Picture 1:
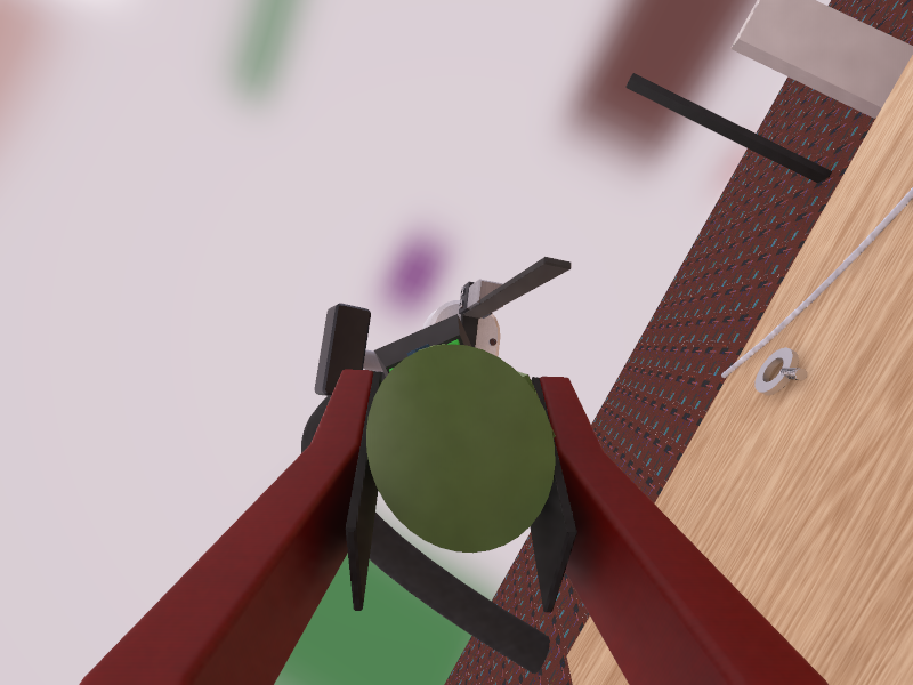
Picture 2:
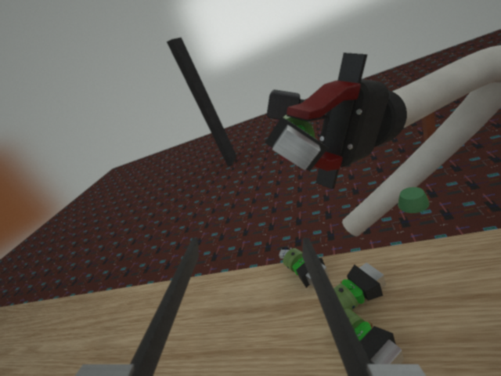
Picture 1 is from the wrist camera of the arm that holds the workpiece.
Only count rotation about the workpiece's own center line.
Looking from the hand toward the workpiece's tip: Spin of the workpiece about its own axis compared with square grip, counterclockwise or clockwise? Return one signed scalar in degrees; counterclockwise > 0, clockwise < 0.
26

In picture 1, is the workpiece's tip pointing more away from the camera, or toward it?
Away

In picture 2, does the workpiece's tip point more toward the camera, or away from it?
Toward
